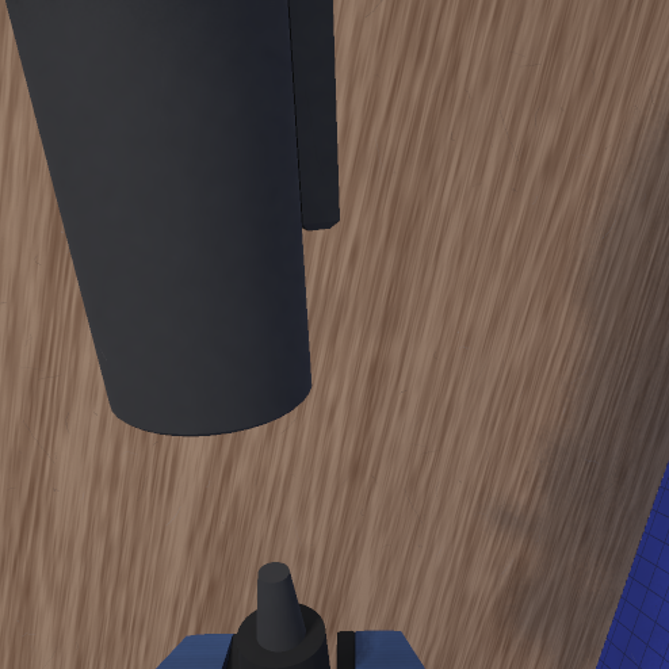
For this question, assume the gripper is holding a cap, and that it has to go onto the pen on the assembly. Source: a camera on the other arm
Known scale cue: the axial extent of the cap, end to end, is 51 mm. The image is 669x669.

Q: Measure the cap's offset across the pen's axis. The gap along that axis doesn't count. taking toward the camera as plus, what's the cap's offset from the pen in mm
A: +3.4 mm
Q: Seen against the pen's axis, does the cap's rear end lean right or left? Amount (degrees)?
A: 0°
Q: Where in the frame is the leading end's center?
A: (213, 391)
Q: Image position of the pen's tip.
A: (273, 572)
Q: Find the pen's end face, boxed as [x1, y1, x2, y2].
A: [257, 562, 289, 582]
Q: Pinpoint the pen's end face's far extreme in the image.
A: (272, 562)
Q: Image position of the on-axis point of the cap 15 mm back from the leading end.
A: (175, 147)
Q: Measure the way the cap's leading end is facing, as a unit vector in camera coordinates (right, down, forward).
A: [0.01, 0.84, 0.55]
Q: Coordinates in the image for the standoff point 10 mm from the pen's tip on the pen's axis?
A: (262, 481)
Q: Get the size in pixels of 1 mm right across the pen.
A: 11.0
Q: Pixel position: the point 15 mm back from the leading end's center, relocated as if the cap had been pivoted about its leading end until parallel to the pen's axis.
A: (175, 147)
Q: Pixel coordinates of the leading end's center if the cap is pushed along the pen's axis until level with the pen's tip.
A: (247, 602)
